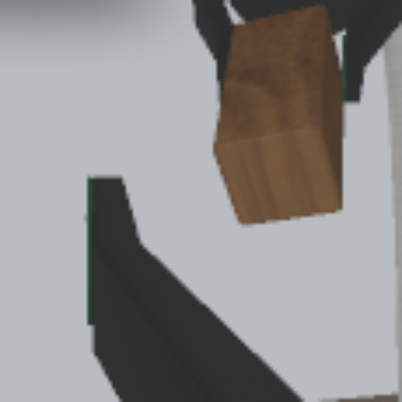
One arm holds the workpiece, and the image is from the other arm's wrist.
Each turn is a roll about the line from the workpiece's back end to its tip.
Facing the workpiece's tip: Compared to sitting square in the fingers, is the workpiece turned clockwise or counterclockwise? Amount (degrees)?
counterclockwise, 11°

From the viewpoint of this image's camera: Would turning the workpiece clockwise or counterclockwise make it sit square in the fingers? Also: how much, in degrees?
clockwise, 11°
